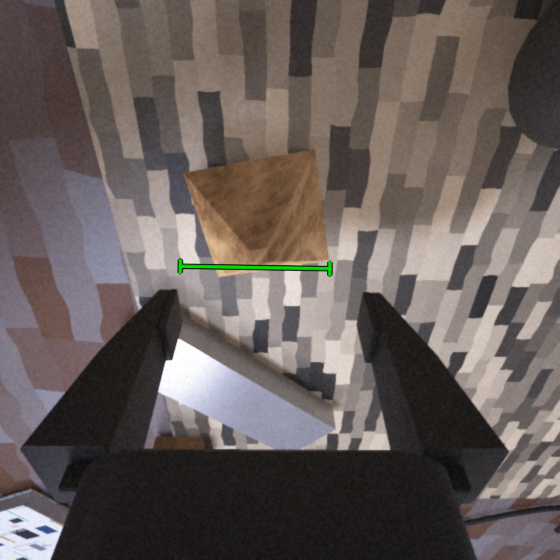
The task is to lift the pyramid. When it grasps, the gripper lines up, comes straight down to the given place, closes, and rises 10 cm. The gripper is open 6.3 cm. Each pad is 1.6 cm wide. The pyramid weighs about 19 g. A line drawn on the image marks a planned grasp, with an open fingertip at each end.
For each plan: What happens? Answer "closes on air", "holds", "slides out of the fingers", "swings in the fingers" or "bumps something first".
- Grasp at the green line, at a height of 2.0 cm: slides out of the fingers
